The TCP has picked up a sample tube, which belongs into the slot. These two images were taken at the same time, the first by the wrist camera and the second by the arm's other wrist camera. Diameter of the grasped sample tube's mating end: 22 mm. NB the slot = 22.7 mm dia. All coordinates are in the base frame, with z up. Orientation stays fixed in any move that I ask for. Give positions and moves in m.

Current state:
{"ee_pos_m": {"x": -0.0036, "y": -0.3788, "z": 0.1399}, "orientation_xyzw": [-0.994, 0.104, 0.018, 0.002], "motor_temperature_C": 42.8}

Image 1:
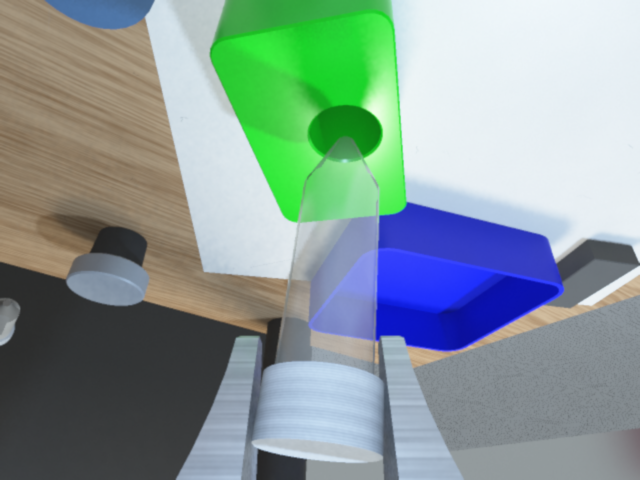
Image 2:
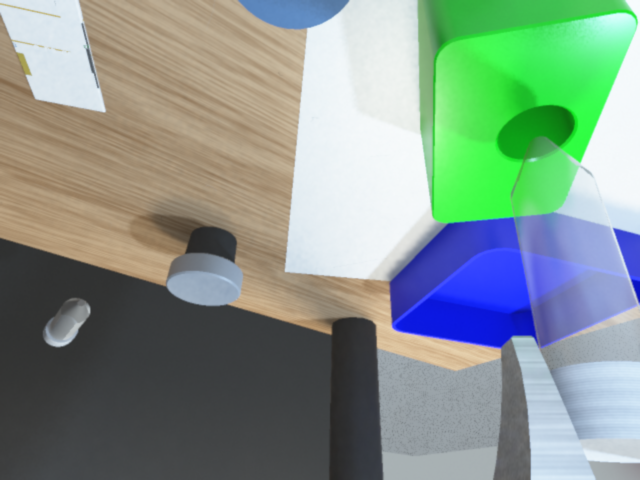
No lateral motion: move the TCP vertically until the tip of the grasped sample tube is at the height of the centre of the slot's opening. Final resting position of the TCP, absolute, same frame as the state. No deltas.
{"x": -0.0036, "y": -0.3788, "z": 0.1367}
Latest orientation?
[-0.994, 0.104, 0.018, 0.002]
